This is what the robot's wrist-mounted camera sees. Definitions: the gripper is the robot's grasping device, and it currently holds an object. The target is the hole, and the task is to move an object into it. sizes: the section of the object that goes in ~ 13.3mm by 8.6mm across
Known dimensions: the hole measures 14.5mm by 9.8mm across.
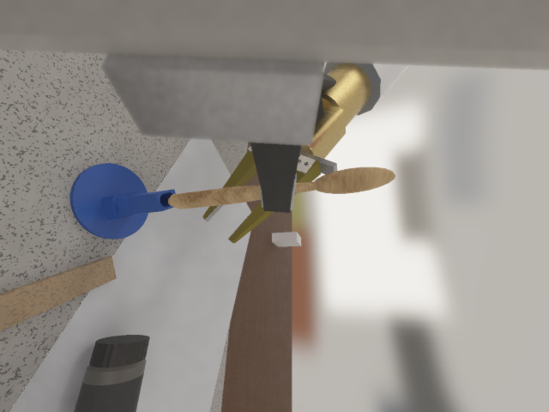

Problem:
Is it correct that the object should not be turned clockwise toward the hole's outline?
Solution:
Yes
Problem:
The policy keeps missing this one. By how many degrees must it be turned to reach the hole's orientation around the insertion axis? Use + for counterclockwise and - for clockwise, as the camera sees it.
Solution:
34°
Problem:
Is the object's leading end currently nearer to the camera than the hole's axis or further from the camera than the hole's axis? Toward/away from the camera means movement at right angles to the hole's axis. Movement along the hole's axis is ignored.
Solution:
Nearer
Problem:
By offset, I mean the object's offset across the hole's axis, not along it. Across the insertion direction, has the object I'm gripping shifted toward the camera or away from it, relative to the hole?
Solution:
It has shifted toward the camera.
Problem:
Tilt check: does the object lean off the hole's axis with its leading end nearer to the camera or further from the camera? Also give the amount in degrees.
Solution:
1 degree nearer
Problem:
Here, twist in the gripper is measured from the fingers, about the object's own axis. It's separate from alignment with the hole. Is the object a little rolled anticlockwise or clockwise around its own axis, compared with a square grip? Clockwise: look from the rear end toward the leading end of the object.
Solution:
Anticlockwise
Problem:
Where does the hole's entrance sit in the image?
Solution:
[168, 199]
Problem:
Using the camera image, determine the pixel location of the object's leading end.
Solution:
[172, 202]
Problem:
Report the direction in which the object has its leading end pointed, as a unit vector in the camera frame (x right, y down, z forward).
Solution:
[-0.96, 0.09, 0.27]
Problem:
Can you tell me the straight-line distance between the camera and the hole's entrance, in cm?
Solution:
16.8 cm
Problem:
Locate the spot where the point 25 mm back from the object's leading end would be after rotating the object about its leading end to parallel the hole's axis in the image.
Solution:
[203, 198]
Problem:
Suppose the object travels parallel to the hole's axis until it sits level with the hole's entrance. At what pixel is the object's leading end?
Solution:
[165, 203]
